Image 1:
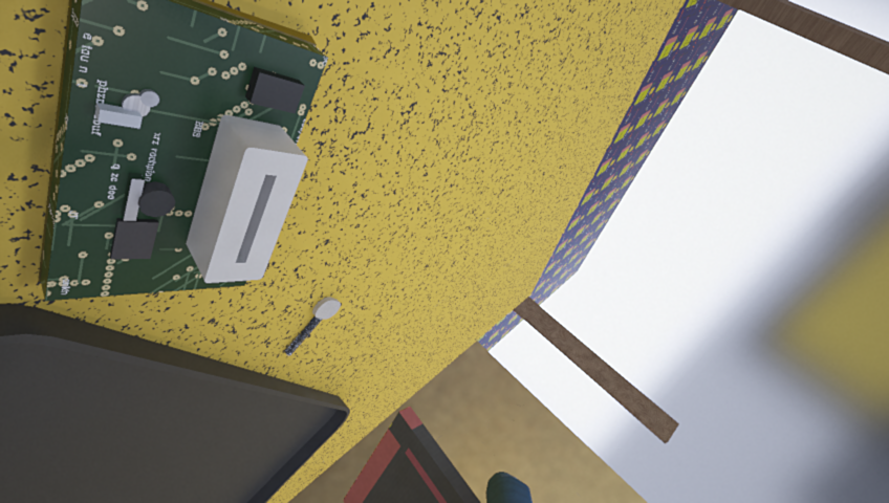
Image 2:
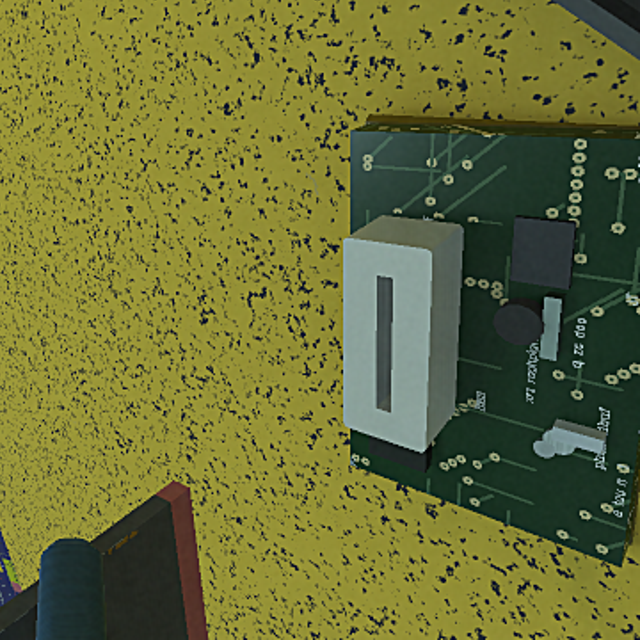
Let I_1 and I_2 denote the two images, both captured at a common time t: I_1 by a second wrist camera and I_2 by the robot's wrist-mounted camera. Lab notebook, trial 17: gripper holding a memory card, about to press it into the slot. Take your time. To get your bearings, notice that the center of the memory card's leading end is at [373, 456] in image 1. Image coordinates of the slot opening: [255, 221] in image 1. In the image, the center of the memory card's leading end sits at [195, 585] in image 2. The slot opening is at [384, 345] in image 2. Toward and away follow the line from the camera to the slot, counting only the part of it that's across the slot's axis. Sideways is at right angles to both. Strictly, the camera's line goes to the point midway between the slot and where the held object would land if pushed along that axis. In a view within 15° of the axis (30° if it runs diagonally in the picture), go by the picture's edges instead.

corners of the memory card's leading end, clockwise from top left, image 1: [398, 410], [409, 405], [352, 493], [342, 499]
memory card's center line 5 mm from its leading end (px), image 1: [392, 485]
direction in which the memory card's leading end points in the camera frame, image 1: [-0.62, -0.64, 0.46]
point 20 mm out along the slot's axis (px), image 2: [327, 398]
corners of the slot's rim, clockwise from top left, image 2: [377, 275], [393, 278], [390, 412], [375, 408]
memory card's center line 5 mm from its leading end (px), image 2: [163, 615]
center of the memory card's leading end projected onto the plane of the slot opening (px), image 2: [419, 354]
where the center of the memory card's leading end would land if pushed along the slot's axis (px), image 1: [230, 220]
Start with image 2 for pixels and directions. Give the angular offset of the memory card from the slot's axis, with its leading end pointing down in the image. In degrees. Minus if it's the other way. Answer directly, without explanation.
+3
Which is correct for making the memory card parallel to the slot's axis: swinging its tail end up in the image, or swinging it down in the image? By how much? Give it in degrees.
down, 3 degrees
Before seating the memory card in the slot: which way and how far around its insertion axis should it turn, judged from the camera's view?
clockwise 4°
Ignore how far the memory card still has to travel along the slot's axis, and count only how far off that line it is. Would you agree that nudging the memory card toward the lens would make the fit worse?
Yes
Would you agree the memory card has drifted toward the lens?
Yes
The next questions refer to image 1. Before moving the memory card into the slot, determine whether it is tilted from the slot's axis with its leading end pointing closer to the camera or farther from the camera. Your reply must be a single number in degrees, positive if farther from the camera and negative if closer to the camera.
-3
